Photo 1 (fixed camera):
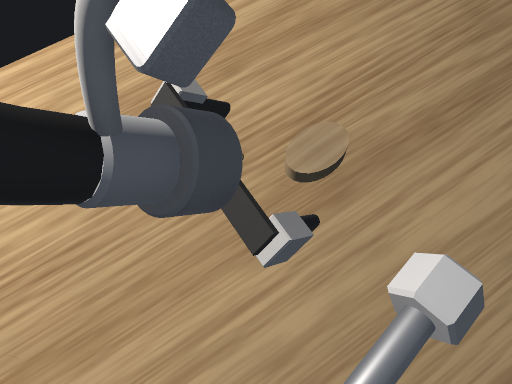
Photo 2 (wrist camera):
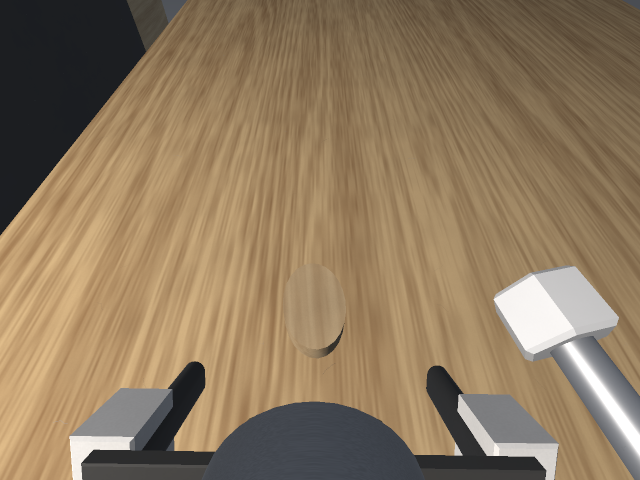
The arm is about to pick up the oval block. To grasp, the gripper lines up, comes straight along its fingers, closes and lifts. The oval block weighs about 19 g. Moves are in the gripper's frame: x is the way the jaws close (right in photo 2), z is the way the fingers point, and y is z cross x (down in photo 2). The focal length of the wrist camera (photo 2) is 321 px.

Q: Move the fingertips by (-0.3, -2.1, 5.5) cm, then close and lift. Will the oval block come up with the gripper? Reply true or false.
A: false

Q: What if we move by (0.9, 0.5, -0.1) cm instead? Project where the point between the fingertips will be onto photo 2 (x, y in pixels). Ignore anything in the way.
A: (335, 389)

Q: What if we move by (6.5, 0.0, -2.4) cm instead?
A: (472, 412)

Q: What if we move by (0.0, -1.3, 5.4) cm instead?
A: (317, 313)

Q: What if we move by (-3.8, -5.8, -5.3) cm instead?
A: (192, 292)

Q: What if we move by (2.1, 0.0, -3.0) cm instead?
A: (369, 421)

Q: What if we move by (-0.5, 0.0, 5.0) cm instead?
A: (309, 335)

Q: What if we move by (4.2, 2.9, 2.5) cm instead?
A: (388, 404)
